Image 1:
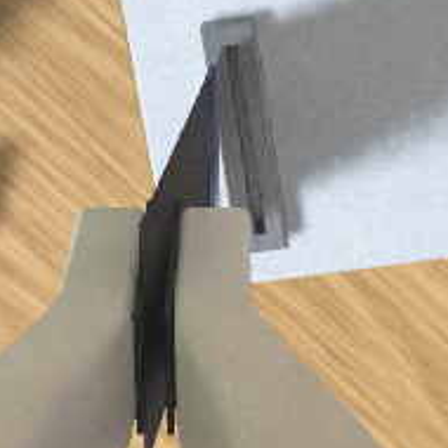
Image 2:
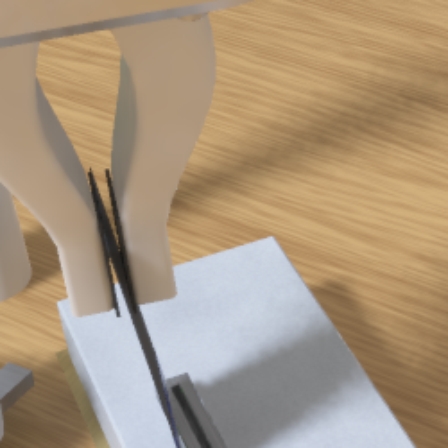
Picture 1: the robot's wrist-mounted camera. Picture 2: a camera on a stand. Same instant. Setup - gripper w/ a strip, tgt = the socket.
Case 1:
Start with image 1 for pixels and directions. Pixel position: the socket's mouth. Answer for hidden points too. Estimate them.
(245, 142)
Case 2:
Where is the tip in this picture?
(217, 146)
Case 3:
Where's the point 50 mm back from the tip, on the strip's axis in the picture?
(151, 326)
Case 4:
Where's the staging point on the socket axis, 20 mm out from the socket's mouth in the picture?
(243, 200)
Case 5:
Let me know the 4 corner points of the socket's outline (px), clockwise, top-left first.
(224, 47), (235, 46), (265, 233), (254, 235)
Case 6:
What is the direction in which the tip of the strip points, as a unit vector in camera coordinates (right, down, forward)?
[0.12, -0.29, 0.95]
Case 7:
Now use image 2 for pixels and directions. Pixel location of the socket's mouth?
(195, 425)
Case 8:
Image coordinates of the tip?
(176, 428)
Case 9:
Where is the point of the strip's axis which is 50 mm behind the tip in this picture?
(105, 228)
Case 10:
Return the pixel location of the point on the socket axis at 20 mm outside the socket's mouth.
(180, 347)
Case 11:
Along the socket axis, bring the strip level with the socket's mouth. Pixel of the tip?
(176, 431)
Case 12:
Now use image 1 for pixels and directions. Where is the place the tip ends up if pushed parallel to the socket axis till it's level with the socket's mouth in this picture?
(218, 144)
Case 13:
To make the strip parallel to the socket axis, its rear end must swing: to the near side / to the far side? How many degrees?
Near side, 1.1°
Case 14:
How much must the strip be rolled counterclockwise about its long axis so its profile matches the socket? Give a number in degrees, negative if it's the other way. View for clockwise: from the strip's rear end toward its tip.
8.7
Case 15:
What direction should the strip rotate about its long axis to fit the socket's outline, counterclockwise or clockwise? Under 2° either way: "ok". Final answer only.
Counterclockwise
